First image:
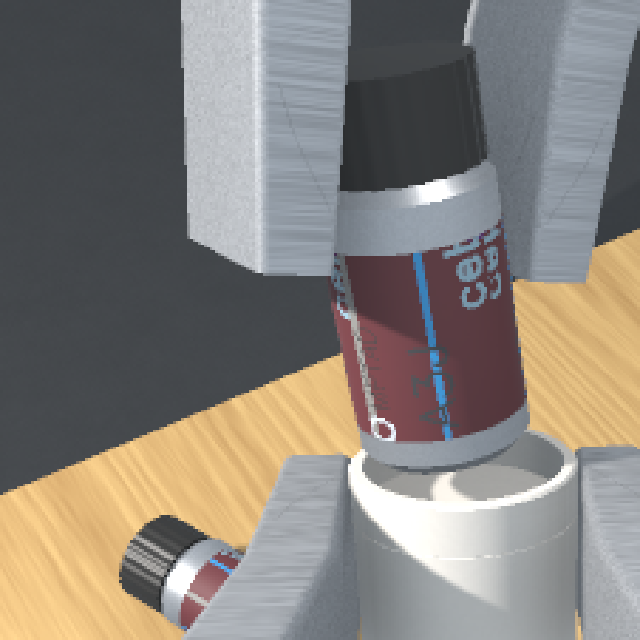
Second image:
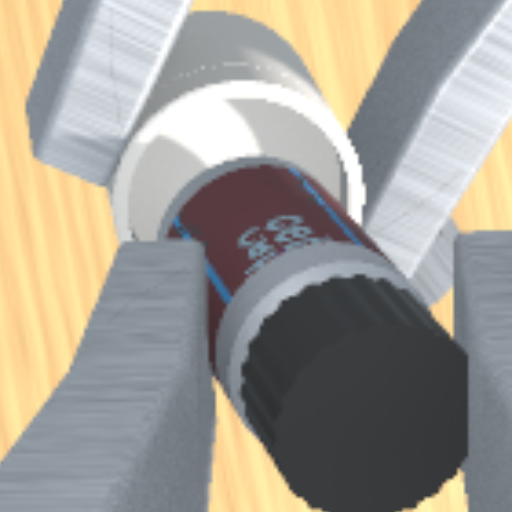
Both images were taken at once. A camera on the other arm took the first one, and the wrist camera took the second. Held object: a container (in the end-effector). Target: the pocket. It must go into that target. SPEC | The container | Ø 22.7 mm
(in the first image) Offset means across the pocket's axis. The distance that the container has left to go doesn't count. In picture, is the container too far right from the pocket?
No

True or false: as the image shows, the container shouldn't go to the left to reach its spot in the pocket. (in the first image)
True

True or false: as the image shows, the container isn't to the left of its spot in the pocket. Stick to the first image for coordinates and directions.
False

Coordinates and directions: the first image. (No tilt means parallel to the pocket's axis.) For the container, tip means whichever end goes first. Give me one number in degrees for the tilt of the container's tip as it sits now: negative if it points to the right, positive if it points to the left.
-7°

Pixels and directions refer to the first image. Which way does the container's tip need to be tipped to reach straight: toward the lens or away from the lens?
Toward the lens, by 4°.

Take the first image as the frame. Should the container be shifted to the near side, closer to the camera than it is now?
Yes

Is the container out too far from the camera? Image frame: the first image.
Yes
